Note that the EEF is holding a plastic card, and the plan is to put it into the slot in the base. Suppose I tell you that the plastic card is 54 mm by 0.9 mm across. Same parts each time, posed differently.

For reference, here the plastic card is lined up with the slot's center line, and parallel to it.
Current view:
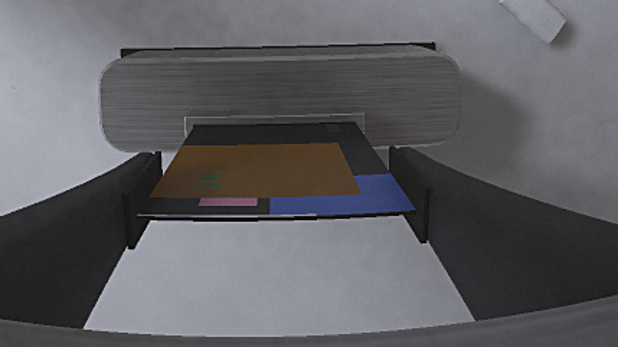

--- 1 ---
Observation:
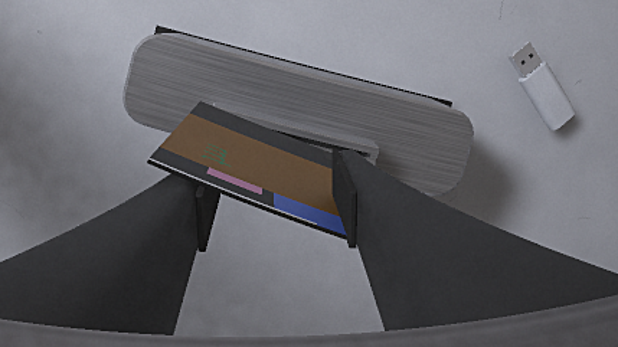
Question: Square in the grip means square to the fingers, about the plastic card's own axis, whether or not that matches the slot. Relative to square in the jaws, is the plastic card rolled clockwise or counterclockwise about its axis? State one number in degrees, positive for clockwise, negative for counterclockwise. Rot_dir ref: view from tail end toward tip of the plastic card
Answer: +23

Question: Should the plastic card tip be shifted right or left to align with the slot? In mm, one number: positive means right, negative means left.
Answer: +6.6

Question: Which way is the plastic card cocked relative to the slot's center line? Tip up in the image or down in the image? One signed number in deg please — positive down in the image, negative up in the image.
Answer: 0

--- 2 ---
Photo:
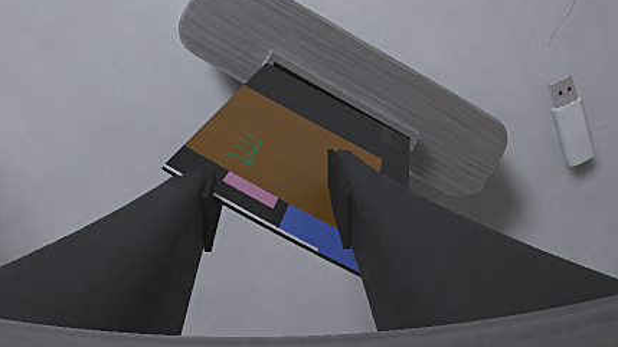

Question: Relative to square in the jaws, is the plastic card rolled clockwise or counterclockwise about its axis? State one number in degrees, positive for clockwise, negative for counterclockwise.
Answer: +27

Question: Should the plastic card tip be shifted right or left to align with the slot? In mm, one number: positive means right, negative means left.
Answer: +2.7

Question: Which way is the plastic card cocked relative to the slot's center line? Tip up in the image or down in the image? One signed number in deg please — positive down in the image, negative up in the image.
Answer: -8

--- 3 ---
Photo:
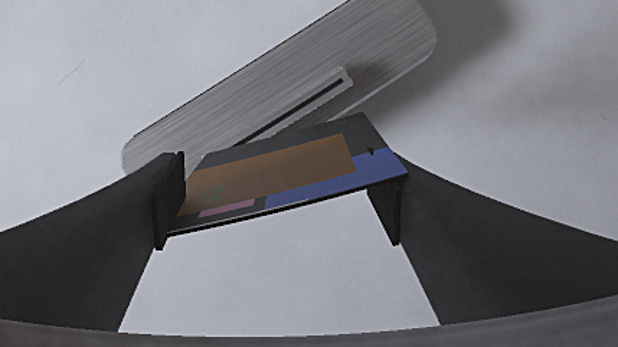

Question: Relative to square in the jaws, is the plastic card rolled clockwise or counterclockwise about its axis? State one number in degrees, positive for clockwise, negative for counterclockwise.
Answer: -14

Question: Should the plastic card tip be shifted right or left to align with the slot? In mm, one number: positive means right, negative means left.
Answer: -2.9

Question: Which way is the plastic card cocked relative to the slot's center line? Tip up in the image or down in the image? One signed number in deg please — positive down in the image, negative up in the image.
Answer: -1
